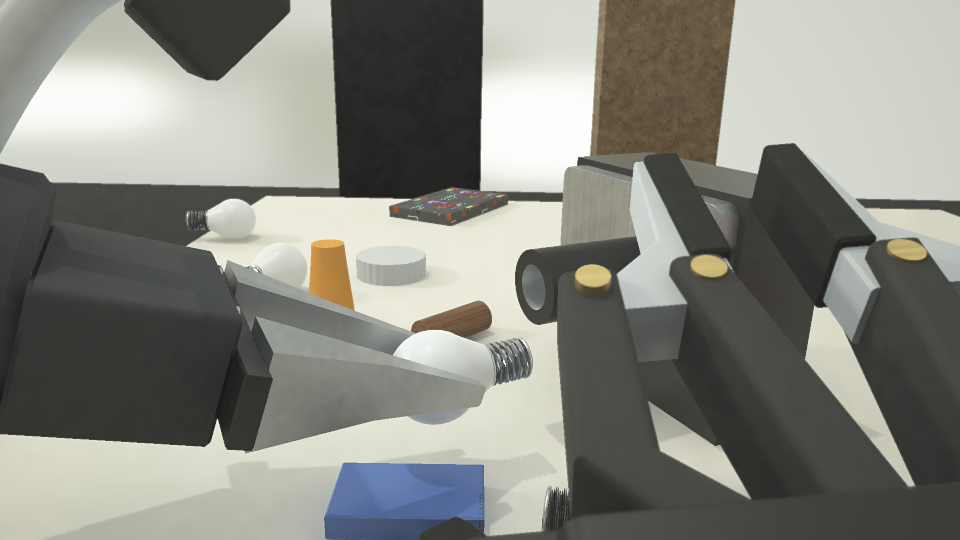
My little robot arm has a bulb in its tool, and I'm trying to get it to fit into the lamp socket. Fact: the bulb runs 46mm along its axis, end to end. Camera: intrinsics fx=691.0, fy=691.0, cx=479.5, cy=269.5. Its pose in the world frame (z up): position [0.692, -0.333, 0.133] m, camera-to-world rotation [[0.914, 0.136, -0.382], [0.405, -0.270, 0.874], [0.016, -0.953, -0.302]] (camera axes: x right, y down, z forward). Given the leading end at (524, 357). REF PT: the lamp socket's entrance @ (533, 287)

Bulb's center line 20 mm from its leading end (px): (468, 369)

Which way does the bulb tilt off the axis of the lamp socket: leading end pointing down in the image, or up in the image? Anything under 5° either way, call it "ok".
ok
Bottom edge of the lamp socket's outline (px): (537, 309)

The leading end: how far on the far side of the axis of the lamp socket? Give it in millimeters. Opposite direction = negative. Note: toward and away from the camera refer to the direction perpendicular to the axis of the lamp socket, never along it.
-2

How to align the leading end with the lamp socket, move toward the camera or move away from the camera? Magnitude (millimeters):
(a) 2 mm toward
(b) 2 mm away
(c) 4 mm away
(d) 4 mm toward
b
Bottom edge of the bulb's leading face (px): (528, 377)

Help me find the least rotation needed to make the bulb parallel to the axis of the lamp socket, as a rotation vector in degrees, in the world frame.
[-2, 1, 2]

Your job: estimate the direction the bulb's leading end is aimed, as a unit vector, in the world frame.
[0.67, 0.74, 0.04]

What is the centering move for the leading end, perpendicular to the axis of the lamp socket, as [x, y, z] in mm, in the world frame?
[-8.5, 7.1, 19.6]

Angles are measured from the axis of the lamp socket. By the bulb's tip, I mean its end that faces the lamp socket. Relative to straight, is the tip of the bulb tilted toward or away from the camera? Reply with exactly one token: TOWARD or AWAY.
TOWARD

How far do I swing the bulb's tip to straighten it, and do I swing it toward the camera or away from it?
3°, away from the camera
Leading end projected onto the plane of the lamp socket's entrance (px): (548, 352)
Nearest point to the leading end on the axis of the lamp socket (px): (509, 290)
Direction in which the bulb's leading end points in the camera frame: [0.91, -0.15, 0.38]
